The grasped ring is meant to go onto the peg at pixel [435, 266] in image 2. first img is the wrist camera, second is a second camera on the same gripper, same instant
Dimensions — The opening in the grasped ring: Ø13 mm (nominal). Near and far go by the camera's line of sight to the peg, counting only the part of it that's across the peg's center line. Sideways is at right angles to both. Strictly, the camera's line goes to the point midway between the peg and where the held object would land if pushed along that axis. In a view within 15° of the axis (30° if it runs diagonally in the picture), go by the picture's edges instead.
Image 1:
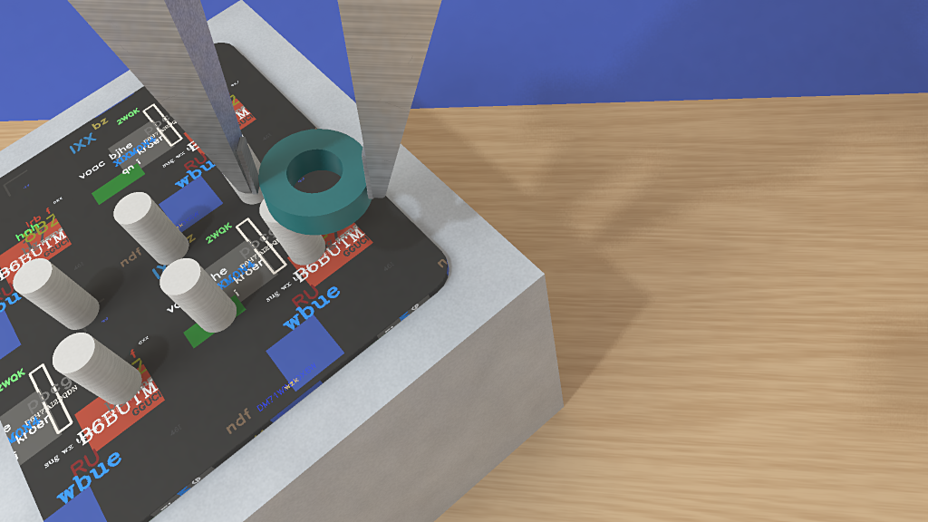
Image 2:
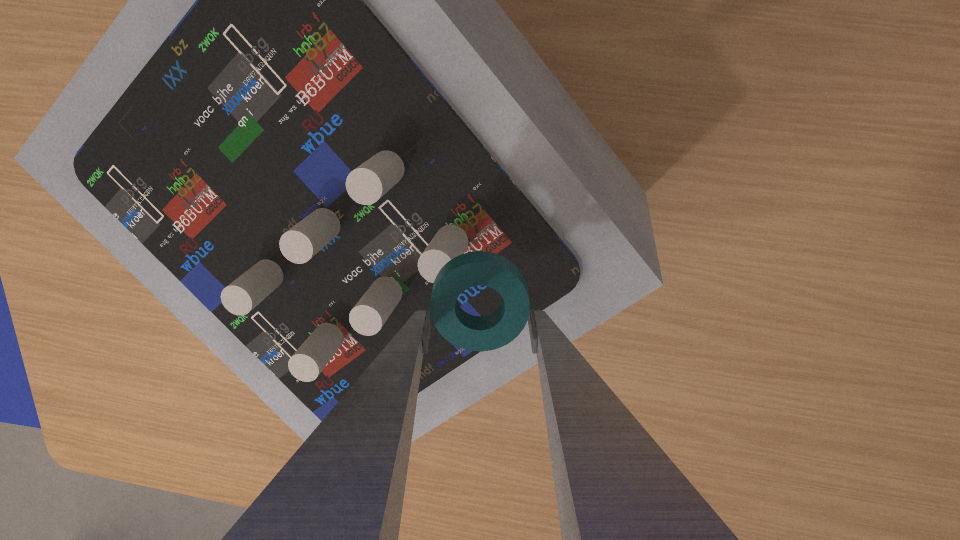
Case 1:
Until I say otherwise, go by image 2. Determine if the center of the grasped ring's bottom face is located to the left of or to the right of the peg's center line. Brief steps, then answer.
Leading end at (479, 295), peg at (435, 266)
Gap along the axis ≈ 8.8 mm
Pushed straight on, it lands at (485, 281)
Its miss has a component of 51.2 px to the right
Scale that way ≈ 3.53 px/mm
Offset = 51.2 / 3.53 = 14.5 mm
Answer: Right
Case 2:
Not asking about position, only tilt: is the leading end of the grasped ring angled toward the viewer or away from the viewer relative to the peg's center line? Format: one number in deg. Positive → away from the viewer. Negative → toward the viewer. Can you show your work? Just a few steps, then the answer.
Leading end at (479, 295)
10 mm back along its center line: (479, 312)
If it were straight, that would be at (472, 312)
The difference has a component of 2.9 px toward the viewer
At about 3.41 px/mm, that's 2.9 / 3.41 = 0.9 mm
Its tail end leans asin(0.9 / 10) = 5° that way, so its leading end points away from the viewer
Answer: 5
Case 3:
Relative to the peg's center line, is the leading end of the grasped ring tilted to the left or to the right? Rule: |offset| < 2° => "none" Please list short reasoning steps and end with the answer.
Leading end at (479, 295)
10 mm back along its center line: (479, 312)
If it were straight, that would be at (472, 312)
The difference has a component of 6.3 px to the right
At about 3.92 px/mm, that's 6.3 / 3.92 = 1.6 mm
Its tail end leans asin(1.6 / 10) = 9° that way, so its leading end points to the left
Answer: Left
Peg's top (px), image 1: (279, 205)
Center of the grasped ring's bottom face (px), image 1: (319, 191)
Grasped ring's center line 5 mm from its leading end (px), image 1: (316, 178)
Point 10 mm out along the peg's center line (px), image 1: (263, 181)
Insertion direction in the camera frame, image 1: [0.17, 0.52, 0.84]
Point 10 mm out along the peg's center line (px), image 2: (426, 281)
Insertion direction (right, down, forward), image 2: [0.18, -0.40, 0.90]
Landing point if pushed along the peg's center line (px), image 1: (331, 212)
